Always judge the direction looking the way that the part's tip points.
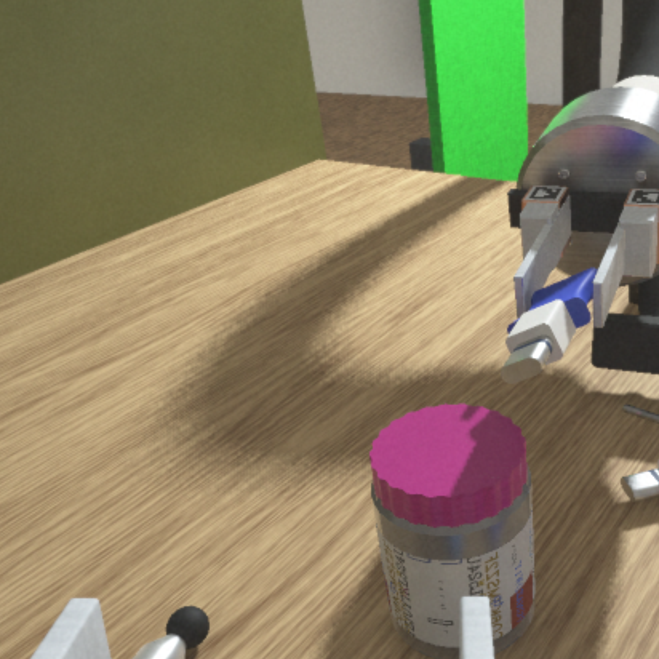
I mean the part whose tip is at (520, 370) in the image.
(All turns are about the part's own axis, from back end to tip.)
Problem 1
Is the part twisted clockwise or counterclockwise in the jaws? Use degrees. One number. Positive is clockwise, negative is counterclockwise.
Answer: 26
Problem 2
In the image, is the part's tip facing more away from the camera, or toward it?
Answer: Toward
